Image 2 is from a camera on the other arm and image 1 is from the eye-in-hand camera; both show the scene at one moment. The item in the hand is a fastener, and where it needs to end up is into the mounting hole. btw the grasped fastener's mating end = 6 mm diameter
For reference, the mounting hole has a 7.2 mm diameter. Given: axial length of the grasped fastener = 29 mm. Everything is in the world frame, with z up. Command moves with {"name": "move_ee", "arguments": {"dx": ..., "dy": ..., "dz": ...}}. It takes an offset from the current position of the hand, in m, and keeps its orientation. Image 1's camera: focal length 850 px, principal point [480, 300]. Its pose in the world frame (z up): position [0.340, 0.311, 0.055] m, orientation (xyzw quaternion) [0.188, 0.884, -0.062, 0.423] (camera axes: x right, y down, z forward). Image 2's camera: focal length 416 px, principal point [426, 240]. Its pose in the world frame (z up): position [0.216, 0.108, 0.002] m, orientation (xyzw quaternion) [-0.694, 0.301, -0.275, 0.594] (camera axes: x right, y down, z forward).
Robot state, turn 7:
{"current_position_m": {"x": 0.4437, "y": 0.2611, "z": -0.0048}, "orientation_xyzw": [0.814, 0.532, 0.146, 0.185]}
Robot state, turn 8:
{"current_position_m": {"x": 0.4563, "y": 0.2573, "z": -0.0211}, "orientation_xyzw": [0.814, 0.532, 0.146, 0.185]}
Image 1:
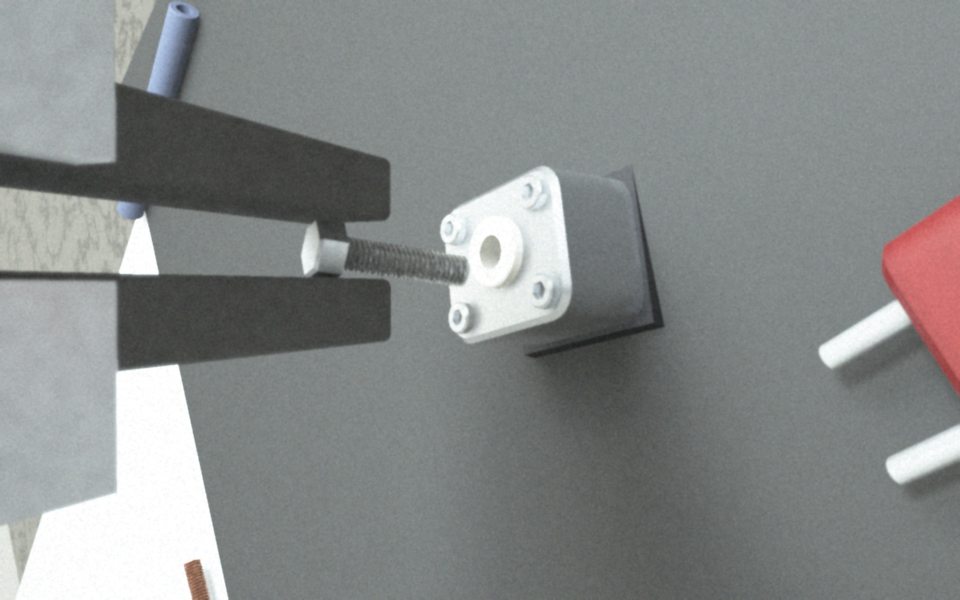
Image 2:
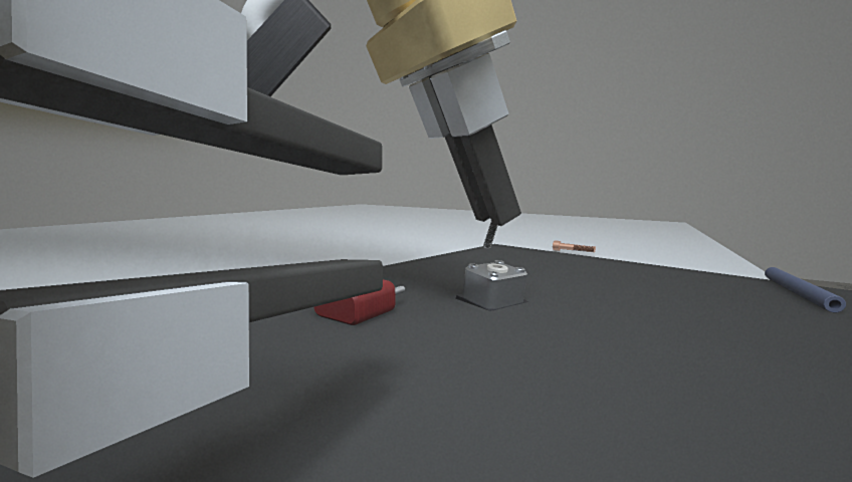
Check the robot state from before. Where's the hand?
{"x": 0.4563, "y": 0.2573, "z": -0.0211}
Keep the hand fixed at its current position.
{"name": "move_ee", "arguments": {"dx": 0.0000, "dy": 0.0000, "dz": 0.0000}}
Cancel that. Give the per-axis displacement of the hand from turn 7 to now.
{"x": 0.0126, "y": -0.0038, "z": -0.0163}
